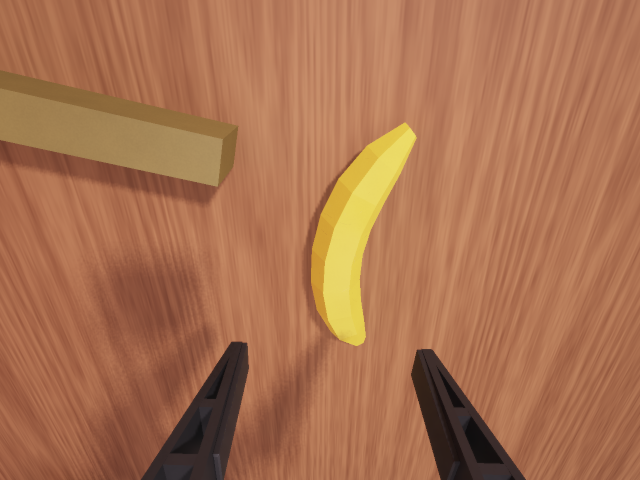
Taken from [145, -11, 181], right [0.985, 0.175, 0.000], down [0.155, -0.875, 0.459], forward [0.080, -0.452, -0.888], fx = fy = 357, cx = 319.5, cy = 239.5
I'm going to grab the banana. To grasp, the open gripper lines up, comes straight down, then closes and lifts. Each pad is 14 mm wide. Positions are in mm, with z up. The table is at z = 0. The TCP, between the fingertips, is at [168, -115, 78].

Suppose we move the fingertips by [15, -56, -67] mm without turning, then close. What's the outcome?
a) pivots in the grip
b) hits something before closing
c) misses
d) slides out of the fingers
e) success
d

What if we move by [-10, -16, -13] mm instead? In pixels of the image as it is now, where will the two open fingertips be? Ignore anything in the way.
[228, 355] and [374, 361]

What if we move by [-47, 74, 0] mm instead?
[107, 148] and [333, 159]

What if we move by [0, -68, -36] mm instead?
[249, 395] and [363, 399]
